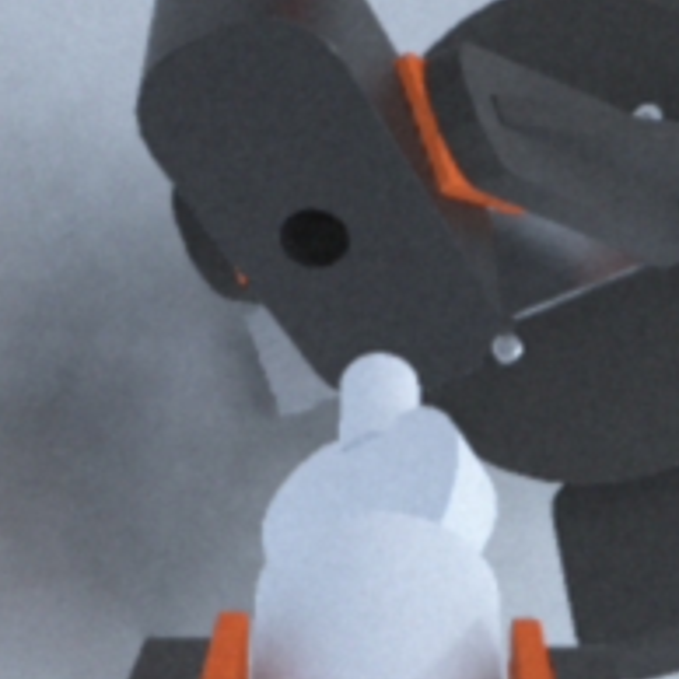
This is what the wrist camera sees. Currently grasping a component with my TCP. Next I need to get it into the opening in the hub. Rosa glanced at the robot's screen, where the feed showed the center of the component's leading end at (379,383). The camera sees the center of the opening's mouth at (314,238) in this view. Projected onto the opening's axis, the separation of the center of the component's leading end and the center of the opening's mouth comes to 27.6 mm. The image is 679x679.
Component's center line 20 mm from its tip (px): (378,538)
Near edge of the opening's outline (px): (315,208)
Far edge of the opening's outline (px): (314,268)
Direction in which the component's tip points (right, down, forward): [-0.04, -0.76, 0.65]
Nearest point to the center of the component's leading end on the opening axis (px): (303,427)
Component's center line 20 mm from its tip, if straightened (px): (376,549)
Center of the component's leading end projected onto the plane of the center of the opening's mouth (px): (383,194)

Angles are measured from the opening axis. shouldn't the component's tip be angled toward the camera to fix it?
yes

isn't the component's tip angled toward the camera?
no

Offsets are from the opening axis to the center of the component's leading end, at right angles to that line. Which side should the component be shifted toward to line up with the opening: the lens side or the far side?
the far side

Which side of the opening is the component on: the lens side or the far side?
the lens side

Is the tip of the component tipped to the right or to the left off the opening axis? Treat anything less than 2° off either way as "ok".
ok
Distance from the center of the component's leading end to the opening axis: 8.7 mm
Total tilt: 3°
